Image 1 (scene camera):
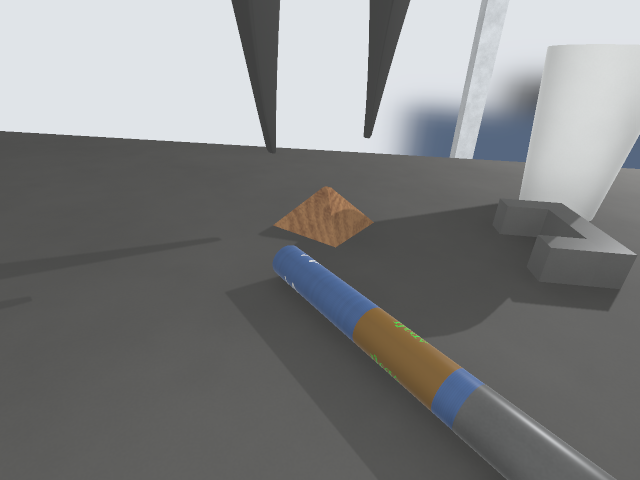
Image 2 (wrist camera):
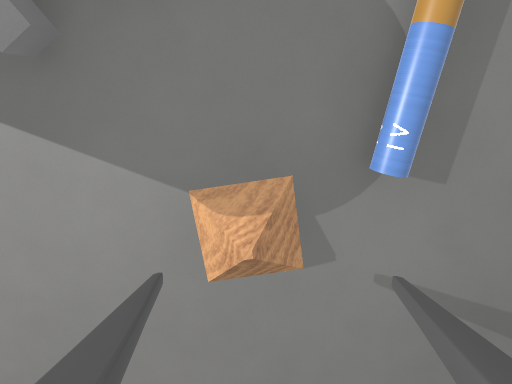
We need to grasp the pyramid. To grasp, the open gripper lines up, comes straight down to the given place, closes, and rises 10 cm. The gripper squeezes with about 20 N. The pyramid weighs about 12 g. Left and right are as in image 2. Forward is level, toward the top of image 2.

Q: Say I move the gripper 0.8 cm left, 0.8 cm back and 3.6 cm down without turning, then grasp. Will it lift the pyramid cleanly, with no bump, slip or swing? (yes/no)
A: no
